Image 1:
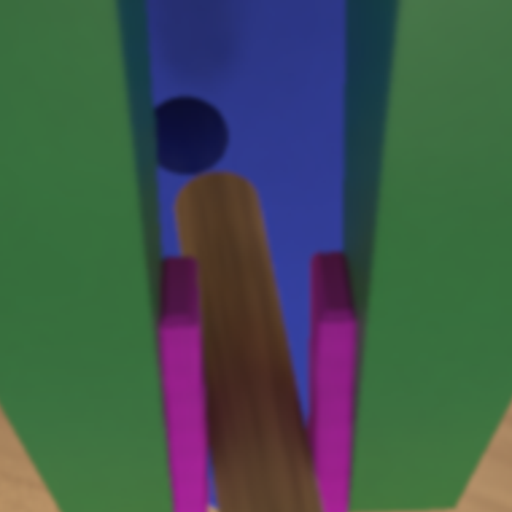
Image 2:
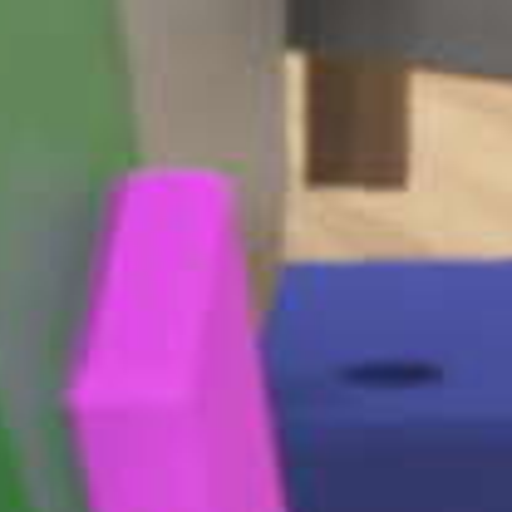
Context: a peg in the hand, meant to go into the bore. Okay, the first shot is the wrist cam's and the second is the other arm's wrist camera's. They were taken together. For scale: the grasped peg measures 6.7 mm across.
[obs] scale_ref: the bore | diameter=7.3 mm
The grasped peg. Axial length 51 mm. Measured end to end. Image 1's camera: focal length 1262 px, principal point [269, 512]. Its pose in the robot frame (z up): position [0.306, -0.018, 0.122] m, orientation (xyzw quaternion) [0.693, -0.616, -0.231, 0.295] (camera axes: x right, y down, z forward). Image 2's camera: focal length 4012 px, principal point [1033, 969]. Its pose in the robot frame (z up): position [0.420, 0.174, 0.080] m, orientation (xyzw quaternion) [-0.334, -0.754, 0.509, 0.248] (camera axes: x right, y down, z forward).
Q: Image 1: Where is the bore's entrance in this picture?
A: [186, 136]

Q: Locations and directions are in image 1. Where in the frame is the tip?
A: [216, 206]

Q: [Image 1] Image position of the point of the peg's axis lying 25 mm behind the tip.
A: [259, 448]

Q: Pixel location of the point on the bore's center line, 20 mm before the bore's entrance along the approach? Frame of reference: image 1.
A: [184, 266]

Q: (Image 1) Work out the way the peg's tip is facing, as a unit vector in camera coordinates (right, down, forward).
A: [-0.14, -0.79, 0.60]

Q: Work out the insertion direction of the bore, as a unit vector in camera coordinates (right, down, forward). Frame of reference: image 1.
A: [-0.04, -0.69, 0.72]

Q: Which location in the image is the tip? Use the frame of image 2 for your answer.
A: [355, 190]

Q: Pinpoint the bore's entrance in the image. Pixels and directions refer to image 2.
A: [389, 374]

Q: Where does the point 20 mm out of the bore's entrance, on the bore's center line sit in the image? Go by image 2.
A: [381, 56]

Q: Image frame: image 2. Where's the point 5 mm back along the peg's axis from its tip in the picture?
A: [356, 109]

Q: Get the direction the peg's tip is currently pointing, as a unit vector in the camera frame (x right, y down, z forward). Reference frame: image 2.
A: [-0.04, 0.98, 0.18]

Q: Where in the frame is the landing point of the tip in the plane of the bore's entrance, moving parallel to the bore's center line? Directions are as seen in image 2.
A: [360, 368]

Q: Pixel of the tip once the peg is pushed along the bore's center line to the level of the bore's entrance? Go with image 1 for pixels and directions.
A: [215, 136]

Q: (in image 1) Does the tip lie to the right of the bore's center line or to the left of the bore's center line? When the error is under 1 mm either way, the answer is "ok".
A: right

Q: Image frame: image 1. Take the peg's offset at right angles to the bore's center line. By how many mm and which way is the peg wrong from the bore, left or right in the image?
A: 2.5 mm right

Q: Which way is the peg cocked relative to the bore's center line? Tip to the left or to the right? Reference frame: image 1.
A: left

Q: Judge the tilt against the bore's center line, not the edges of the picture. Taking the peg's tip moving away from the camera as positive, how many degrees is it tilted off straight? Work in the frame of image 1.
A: -8.9°

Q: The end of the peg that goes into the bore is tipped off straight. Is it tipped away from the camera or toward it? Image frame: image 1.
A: toward
